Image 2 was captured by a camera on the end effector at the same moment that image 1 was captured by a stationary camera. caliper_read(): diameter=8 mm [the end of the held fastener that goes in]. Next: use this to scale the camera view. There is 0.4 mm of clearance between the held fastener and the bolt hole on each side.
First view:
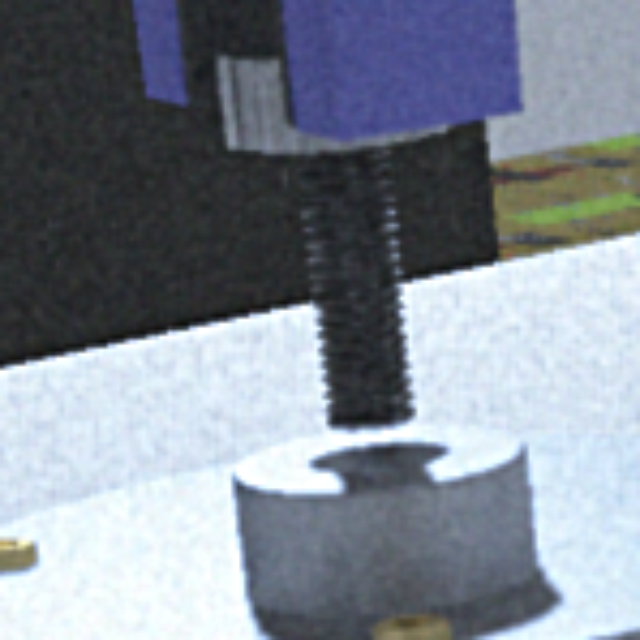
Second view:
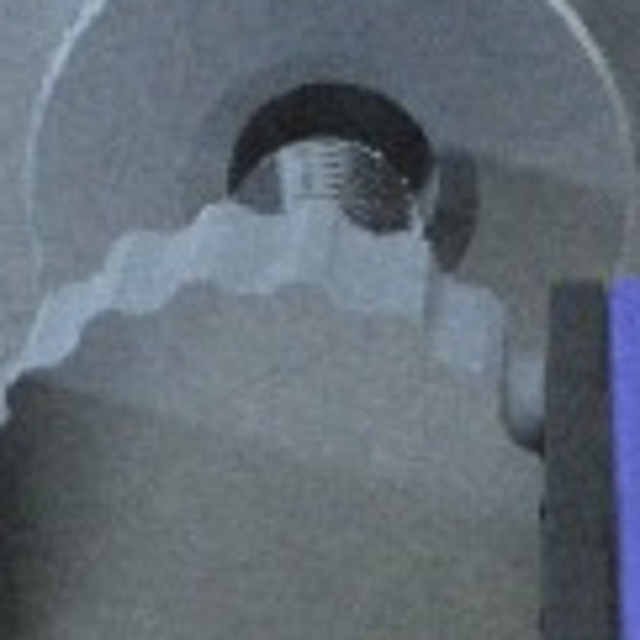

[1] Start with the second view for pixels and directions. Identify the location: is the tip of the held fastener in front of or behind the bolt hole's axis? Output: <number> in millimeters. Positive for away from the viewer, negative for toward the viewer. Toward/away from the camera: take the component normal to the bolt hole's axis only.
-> 0.4
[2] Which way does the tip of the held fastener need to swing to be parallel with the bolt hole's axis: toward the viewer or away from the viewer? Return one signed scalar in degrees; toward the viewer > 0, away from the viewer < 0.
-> 0
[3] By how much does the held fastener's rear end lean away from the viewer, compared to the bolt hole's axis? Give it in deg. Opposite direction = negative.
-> 0
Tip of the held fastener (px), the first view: [371, 423]
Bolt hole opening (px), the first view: [379, 457]
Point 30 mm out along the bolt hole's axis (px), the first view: [341, 105]
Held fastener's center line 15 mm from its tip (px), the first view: [352, 247]
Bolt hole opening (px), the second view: [330, 194]
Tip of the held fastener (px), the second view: [325, 227]
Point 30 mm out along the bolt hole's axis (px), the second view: [268, 488]
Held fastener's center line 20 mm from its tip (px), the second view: [286, 417]
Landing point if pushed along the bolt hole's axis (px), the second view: [330, 203]
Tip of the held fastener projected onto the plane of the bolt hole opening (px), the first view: [375, 458]
